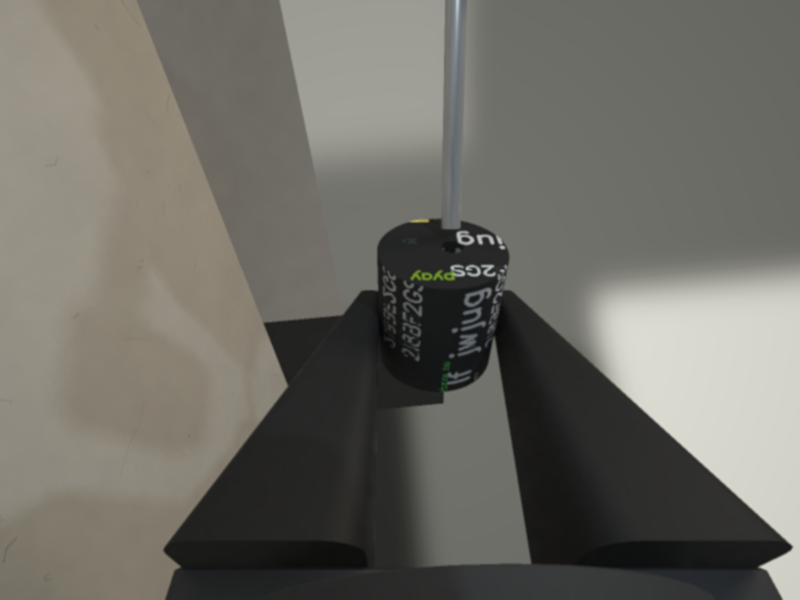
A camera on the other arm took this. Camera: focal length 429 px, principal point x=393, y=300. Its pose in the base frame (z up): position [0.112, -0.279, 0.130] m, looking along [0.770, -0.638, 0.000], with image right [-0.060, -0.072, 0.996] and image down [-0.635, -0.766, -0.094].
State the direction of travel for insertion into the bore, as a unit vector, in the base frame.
[-0.01, -1.00, -0.07]

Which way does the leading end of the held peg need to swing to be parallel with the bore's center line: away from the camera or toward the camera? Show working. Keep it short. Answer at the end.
If it were straight, the held peg would be seen about 61° from end-on
It's seen about 82° from end-on
Its back end leans 82 - 61 = 21° away from the camera, so its leading end points toward the camera
=> Away

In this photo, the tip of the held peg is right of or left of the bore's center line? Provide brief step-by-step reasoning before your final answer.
Leading end at x=450, y=227, bore at x=452, y=246
Gap along the axis ≈ 2.2 mm
Pushed straight in, it lands at x=449, y=235
Its miss has a component of 3.5 px left
Scale that way ≈ 4.28 px/mm
Offset = 3.5 / 4.28 = 0.8 mm
=> Left

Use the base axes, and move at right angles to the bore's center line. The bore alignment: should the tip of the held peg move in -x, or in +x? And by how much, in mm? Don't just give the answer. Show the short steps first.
Move right ≈ 0.8 mm, along [-0.21, -0.07, 0.97]
Move away from the camera ≈ -5.0 mm, along [0.98, -0.03, 0.21]
x: 0.8 × -0.21 + -5.0 × 0.98 = -5.1 mm
=> -x, 5.1 mm

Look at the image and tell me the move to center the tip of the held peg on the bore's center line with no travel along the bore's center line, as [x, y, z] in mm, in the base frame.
[-5.0, 0.1, -0.2]

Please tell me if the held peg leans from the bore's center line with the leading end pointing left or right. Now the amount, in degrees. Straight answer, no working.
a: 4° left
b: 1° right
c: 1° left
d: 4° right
d

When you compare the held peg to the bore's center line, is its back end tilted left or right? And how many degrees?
Left, 4°

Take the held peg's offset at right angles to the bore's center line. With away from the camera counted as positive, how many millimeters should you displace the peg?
-5.0 mm
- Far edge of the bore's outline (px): x=452, y=241
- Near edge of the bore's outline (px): x=451, y=252
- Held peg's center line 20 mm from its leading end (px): x=452, y=137
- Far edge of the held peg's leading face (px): x=451, y=226
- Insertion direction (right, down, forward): [0.00, 0.78, 0.63]
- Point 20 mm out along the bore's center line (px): x=460, y=161
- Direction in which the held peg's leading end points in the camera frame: [0.02, 0.96, 0.29]
